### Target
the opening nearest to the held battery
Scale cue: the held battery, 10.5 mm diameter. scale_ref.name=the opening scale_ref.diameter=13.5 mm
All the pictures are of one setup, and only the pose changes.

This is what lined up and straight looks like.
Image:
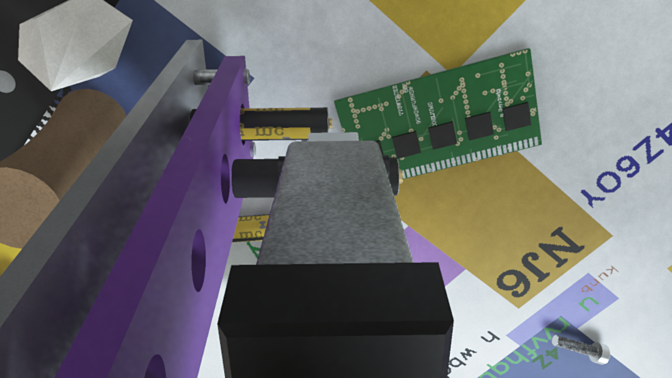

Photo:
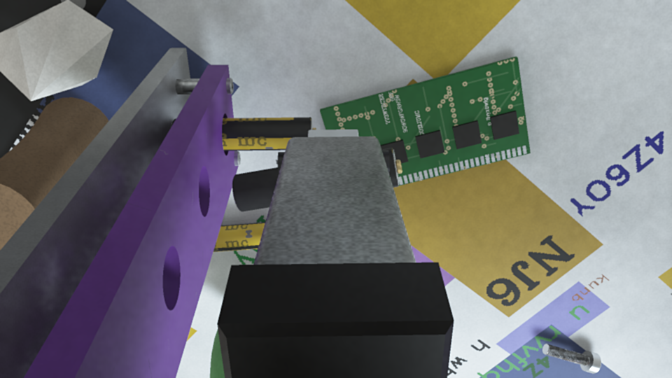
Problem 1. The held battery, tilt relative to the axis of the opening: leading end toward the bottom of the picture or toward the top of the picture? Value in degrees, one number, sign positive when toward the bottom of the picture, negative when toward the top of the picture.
8
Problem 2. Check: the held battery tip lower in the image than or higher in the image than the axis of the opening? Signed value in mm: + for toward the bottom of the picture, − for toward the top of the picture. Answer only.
1
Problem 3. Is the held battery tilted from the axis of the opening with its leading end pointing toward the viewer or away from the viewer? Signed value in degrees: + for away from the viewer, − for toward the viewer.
8
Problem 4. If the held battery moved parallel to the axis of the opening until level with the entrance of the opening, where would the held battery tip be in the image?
(209, 193)
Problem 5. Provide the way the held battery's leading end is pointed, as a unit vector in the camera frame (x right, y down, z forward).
[-0.98, 0.16, 0.13]

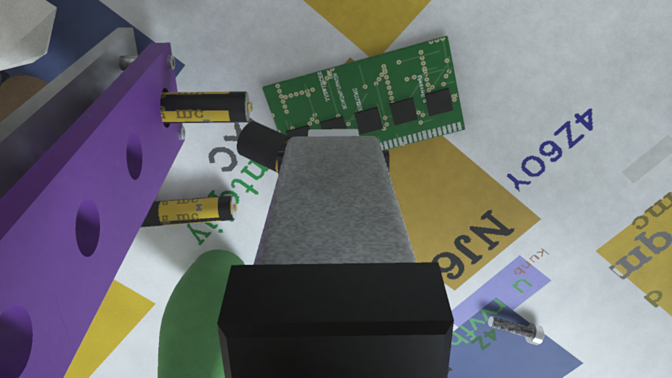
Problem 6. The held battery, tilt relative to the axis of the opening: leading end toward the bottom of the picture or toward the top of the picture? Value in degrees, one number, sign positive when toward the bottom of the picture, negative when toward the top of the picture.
-23
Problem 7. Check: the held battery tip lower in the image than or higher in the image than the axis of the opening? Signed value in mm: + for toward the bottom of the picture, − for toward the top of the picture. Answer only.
-5
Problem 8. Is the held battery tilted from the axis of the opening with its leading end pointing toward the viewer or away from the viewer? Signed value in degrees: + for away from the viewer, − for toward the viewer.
23
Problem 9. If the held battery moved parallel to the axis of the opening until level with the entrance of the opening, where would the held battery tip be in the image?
(134, 139)
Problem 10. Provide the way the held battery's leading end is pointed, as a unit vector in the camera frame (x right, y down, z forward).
[-0.86, -0.40, 0.33]

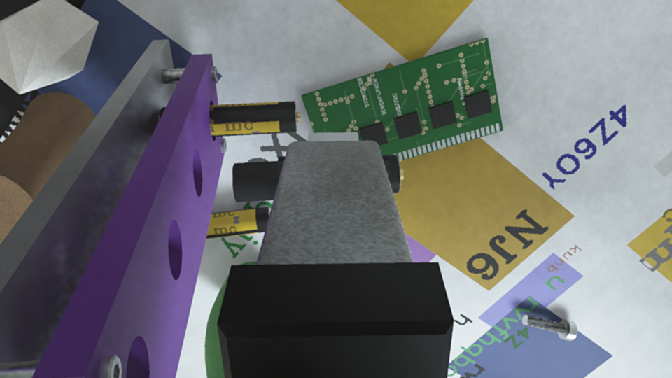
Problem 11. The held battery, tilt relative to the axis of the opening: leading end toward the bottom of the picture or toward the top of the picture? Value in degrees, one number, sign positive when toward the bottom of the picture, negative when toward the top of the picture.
0
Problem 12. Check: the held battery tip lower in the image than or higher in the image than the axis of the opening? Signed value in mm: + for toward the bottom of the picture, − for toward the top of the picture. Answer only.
3
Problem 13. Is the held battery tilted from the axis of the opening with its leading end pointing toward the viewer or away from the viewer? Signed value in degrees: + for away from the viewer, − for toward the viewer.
0
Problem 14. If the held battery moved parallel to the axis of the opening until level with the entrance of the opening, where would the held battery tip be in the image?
(194, 184)
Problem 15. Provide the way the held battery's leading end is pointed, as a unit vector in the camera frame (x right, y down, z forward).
[-1.00, 0.06, -0.05]

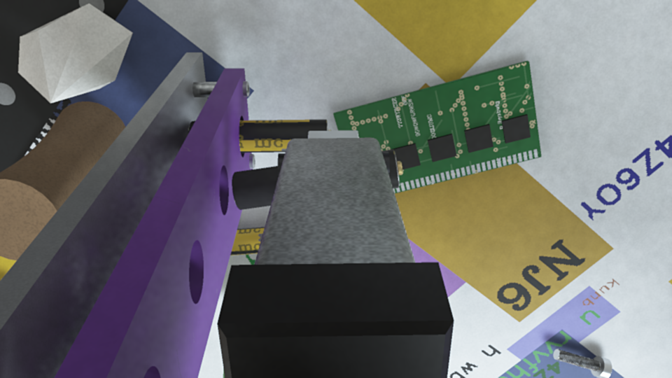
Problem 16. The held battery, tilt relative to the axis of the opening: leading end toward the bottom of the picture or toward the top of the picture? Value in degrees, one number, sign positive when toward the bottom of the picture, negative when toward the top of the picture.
7
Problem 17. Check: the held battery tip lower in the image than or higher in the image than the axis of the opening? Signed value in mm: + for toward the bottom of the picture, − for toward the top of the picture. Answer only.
0
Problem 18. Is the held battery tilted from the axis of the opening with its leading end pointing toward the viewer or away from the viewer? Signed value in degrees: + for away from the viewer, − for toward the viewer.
5
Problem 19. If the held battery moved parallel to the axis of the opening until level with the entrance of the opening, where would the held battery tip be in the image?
(226, 191)
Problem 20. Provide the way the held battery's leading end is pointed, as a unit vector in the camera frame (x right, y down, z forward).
[-0.99, 0.14, 0.08]

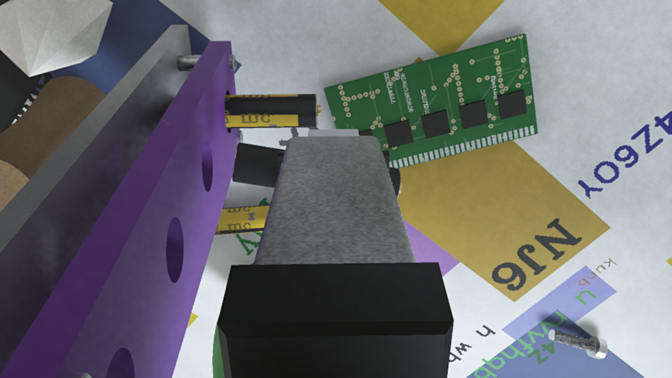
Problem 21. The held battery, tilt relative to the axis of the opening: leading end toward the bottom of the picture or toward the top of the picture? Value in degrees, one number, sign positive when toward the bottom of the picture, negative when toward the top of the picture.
-10
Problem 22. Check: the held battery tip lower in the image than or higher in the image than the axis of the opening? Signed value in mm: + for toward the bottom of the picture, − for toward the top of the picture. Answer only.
-1
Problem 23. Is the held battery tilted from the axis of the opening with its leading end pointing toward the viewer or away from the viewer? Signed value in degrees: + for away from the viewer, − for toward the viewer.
-8
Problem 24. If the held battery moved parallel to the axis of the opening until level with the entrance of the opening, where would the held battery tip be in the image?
(209, 162)
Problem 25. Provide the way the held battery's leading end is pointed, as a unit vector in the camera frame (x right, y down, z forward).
[-0.98, -0.15, -0.15]

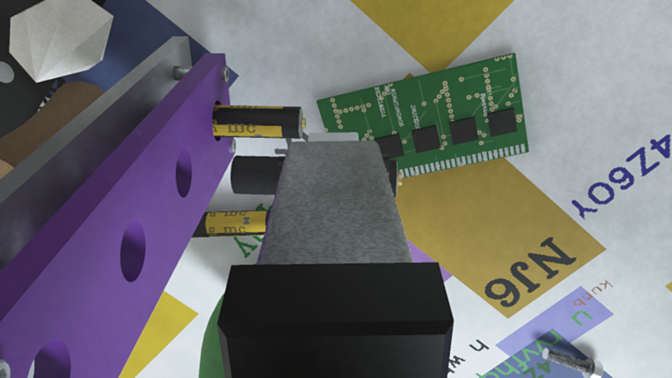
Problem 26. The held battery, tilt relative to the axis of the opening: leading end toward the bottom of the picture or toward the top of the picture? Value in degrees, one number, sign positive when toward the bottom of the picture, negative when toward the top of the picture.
0
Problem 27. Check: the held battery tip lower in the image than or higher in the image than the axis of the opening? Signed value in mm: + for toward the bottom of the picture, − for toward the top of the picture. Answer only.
0
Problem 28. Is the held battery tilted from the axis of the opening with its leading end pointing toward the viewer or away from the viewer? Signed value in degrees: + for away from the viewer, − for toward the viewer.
0
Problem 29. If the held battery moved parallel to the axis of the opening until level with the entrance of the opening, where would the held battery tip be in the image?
(183, 173)
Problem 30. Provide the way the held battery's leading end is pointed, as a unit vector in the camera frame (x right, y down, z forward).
[-1.00, -0.03, 0.07]

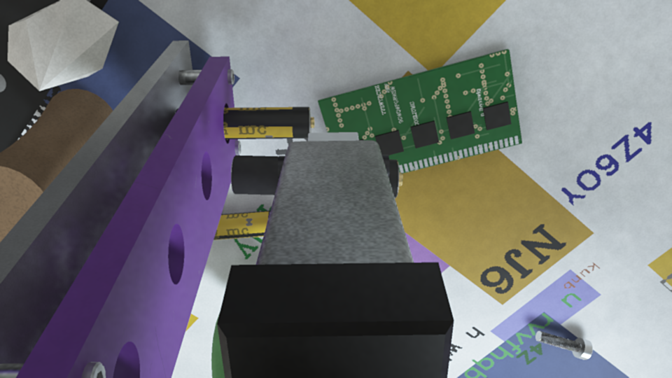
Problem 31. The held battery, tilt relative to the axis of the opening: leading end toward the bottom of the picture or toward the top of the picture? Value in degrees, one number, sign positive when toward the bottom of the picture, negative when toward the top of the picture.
-2
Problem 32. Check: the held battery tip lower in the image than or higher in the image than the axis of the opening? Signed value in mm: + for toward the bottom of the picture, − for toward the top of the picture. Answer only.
0
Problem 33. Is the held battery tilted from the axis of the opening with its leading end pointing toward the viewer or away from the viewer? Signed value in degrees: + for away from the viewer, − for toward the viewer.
0
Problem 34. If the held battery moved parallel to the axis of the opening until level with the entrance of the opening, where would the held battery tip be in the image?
(203, 174)
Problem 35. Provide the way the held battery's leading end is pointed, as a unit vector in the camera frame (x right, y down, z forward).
[-1.00, -0.03, 0.00]
